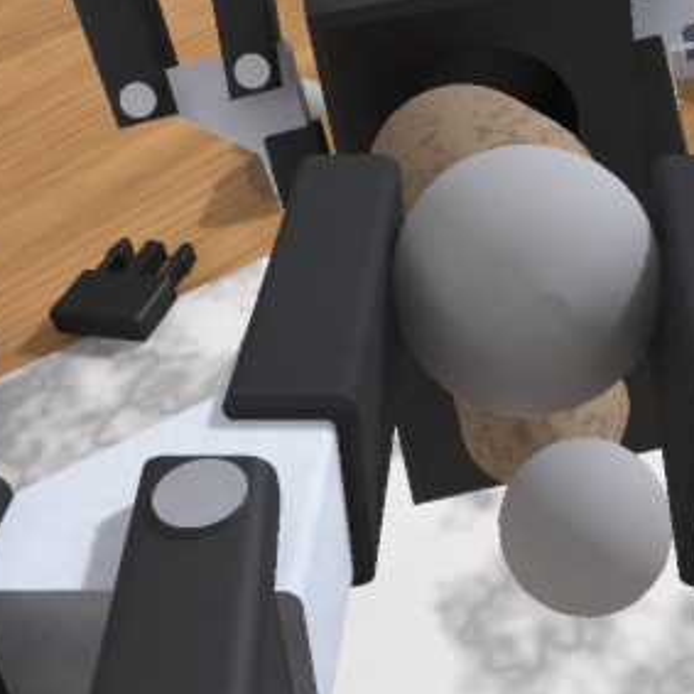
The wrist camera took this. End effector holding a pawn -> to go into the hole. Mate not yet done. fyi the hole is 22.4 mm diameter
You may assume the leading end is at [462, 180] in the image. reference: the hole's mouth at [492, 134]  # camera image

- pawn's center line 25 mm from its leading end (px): [487, 218]
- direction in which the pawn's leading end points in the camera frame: [-0.14, -0.18, 0.97]
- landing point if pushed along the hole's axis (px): [448, 140]
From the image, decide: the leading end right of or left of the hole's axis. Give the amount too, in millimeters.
5.4 mm left
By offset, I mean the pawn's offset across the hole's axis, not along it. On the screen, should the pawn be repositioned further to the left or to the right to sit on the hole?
It should be repositioned further to the right.
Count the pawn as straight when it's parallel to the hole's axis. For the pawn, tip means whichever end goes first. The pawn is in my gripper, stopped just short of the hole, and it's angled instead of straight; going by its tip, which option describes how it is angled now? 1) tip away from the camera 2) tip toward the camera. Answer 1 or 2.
1
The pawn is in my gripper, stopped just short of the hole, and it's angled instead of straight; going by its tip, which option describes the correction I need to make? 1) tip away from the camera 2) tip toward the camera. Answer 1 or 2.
2
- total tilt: 16°
